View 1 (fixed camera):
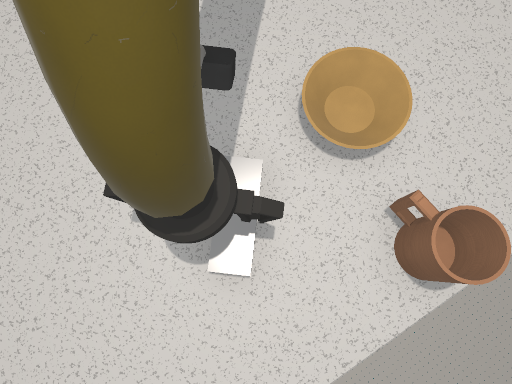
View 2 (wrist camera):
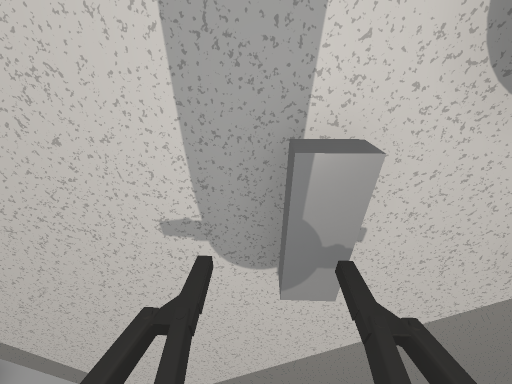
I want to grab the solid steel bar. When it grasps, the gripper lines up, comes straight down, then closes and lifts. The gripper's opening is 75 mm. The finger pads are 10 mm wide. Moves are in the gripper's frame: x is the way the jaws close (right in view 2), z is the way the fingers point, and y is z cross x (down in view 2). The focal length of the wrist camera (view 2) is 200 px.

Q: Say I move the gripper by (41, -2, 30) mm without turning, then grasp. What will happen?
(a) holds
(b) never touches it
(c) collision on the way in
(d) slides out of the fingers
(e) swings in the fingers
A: a

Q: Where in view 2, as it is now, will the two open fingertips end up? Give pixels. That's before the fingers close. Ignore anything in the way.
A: (276, 227) and (380, 231)

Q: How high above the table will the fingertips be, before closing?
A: 7 mm

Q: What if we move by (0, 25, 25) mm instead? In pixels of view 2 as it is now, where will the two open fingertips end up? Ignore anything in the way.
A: (222, 257) and (319, 260)

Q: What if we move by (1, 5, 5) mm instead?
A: (216, 260) and (332, 264)

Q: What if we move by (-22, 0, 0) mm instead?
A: (177, 260) and (300, 264)

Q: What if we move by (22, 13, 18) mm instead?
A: (250, 254) and (355, 258)

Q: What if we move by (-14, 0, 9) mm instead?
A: (194, 249) and (309, 253)

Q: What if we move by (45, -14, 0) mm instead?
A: (288, 247) and (422, 252)

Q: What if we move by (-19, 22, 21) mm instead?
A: (197, 257) and (296, 261)

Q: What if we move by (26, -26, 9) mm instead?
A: (257, 221) and (388, 225)
